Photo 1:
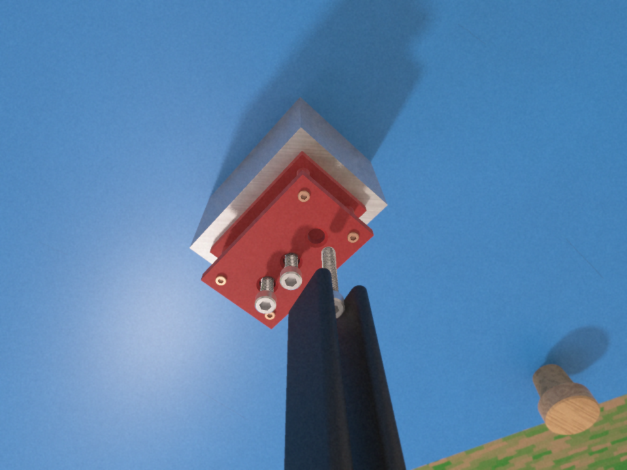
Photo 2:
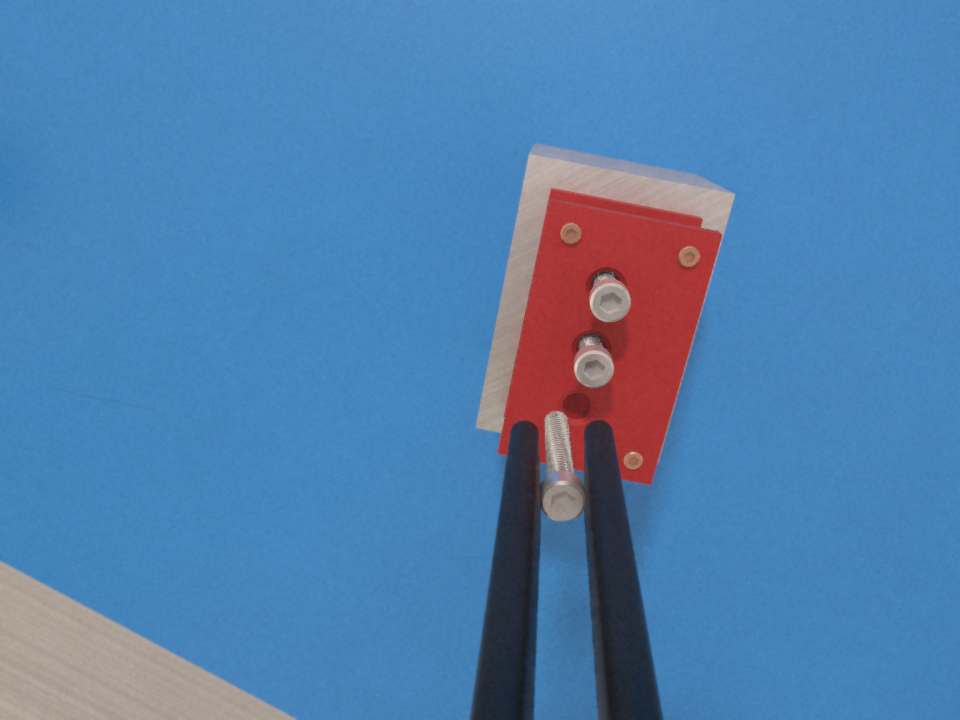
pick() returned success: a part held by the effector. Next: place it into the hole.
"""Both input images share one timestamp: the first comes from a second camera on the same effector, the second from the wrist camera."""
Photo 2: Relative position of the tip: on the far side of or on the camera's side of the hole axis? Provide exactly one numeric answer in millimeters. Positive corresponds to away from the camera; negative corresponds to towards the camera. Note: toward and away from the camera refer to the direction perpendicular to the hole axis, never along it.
0.0
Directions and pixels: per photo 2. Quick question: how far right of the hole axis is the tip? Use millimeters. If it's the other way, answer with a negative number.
-4.6
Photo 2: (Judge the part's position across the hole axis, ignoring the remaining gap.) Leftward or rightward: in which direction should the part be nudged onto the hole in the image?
Rightward
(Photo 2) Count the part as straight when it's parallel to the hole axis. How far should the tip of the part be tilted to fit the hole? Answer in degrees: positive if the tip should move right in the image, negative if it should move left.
+2°
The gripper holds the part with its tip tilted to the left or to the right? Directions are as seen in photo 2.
The tip is tilted to the left.
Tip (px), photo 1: (328, 252)
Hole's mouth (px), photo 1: (316, 237)
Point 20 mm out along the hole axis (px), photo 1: (318, 265)
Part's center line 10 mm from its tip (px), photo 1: (329, 266)
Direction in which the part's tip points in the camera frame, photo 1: [0.00, -0.44, 0.90]
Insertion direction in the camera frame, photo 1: [-0.03, -0.46, 0.89]
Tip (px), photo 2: (556, 421)
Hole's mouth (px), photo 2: (577, 407)
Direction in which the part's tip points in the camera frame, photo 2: [0.06, -0.31, 0.95]
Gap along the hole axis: 7.1 mm
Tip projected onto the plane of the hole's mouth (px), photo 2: (556, 408)
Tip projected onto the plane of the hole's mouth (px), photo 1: (327, 242)
